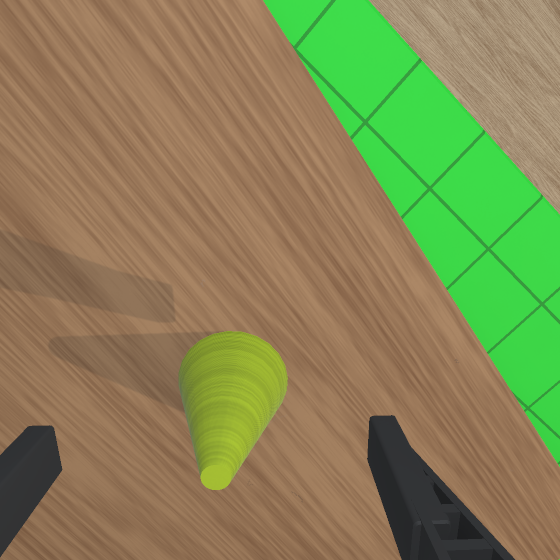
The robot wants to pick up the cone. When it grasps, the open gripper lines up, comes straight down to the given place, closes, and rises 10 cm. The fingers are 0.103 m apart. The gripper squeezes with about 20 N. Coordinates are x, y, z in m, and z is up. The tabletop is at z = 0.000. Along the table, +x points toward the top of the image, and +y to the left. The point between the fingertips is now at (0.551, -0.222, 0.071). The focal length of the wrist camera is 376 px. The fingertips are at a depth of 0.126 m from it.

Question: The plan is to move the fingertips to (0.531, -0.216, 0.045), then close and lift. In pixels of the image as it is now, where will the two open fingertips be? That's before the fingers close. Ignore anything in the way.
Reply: (85, 444) and (335, 437)

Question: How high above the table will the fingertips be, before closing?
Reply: 0.045 m

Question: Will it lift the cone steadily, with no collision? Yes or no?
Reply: Yes

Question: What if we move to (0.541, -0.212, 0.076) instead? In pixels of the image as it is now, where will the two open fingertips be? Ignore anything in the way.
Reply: (24, 484) and (340, 474)
